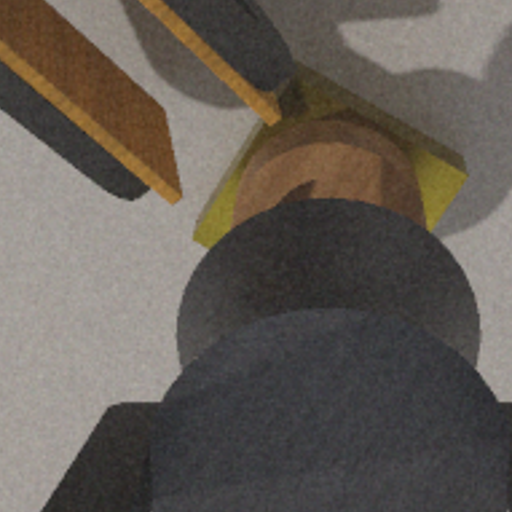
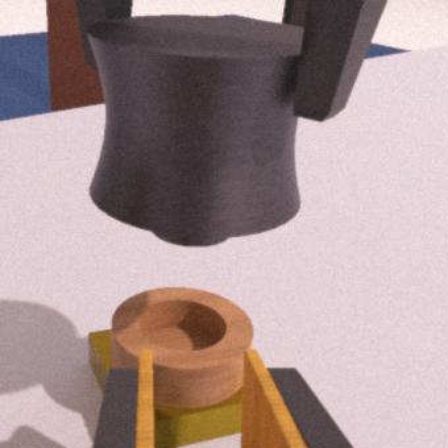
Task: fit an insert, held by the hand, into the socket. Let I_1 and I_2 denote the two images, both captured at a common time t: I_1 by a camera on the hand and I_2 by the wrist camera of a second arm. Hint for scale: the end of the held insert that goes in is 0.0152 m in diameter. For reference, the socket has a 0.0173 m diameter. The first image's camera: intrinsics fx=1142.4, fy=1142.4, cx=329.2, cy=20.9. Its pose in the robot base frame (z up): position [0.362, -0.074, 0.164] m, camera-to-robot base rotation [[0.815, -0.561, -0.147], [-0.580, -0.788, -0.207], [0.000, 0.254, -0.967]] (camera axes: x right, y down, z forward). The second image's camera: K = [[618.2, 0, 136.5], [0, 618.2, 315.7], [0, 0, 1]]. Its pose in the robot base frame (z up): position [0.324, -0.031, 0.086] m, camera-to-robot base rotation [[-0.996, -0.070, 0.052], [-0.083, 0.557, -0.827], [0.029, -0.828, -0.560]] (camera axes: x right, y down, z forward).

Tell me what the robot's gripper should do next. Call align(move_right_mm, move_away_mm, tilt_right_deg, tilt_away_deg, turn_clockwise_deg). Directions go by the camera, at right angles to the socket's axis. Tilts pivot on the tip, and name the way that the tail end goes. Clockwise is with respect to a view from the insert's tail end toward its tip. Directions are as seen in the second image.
align(-0.1, -0.1, 0, 0, 0)
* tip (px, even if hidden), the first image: [328, 308]
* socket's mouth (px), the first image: [328, 235]
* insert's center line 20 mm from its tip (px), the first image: [329, 404]
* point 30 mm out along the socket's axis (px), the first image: [328, 349]
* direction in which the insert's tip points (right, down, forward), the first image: [0.00, -0.26, 0.97]
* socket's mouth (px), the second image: [182, 324]
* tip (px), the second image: [190, 228]
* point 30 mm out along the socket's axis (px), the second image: [194, 176]
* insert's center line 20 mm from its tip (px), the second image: [200, 113]
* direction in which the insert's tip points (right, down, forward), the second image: [-0.03, 0.83, 0.55]
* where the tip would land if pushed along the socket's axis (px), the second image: [182, 323]
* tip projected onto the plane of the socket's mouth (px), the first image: [328, 236]
